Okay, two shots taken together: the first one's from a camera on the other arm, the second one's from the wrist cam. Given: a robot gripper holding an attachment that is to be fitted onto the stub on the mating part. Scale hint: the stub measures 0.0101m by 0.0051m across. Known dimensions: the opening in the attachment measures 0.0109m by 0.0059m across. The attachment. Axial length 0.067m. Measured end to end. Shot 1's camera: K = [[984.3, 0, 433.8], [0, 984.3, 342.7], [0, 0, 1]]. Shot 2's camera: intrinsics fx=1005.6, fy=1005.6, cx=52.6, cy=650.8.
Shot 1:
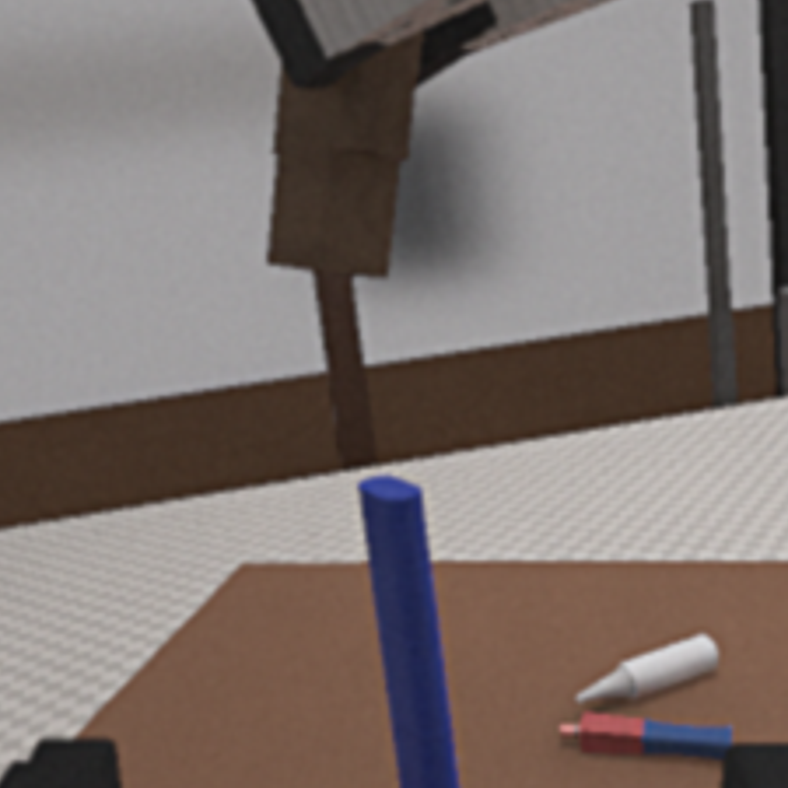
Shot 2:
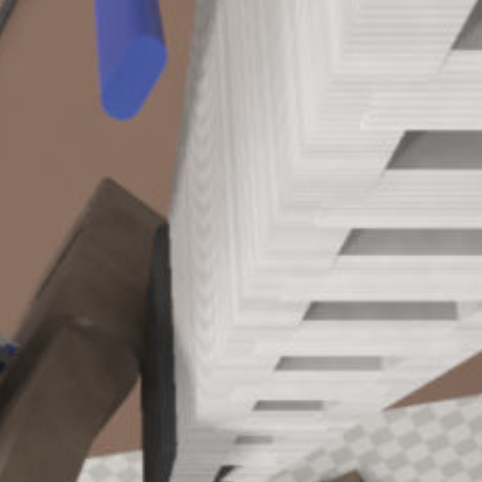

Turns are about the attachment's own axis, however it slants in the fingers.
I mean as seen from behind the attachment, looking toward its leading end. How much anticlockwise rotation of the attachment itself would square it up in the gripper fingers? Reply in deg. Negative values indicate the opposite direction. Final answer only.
+31.0
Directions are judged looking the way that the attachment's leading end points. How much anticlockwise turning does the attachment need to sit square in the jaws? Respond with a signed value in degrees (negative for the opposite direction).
+31.0
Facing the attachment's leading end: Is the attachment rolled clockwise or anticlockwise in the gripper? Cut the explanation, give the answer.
Anticlockwise
